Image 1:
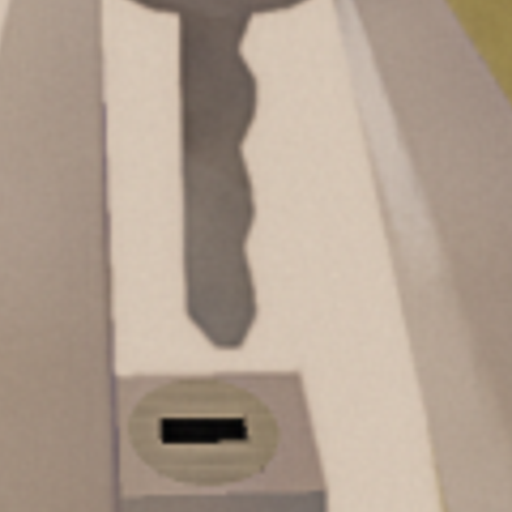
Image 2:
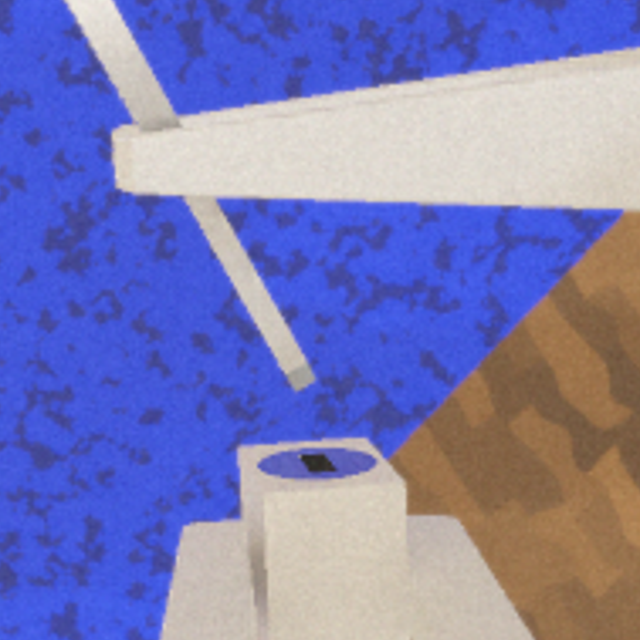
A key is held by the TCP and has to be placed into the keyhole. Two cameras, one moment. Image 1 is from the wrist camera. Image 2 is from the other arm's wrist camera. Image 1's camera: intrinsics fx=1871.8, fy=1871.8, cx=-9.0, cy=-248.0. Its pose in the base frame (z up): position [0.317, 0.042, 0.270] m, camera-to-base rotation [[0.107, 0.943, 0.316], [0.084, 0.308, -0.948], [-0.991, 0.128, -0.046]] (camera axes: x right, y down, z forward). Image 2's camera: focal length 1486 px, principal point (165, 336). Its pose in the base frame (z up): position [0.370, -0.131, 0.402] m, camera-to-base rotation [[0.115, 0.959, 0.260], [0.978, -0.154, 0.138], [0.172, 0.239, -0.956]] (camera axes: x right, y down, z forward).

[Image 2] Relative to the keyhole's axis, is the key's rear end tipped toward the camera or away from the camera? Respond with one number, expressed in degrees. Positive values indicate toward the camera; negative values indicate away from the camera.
4

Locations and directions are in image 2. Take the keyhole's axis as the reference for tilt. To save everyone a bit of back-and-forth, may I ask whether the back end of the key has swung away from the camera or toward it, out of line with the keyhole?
Toward

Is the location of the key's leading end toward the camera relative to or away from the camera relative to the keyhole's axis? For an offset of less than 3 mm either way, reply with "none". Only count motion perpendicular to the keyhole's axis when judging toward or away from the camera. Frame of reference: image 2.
none

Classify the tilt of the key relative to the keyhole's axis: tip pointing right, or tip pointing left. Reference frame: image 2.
right

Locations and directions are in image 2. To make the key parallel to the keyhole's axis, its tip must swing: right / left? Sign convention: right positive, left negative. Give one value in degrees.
-26

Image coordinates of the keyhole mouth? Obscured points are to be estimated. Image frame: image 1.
(203, 430)

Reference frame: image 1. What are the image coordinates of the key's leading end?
(227, 346)

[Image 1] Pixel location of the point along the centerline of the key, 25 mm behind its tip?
(219, 55)

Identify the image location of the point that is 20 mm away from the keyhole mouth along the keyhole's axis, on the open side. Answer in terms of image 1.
(206, 243)

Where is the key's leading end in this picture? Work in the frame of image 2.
(304, 384)

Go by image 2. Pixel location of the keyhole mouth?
(317, 463)

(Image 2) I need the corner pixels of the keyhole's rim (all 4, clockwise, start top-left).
(297, 455), (324, 453), (337, 471), (309, 473)

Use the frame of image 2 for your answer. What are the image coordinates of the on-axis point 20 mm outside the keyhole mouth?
(310, 285)

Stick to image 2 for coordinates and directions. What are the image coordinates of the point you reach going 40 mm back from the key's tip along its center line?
(124, 66)

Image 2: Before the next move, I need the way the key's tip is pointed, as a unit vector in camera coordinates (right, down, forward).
[0.49, 0.85, 0.18]

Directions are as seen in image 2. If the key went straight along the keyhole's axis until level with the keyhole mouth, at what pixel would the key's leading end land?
(307, 459)

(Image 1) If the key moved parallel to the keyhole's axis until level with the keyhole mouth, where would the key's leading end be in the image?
(225, 424)
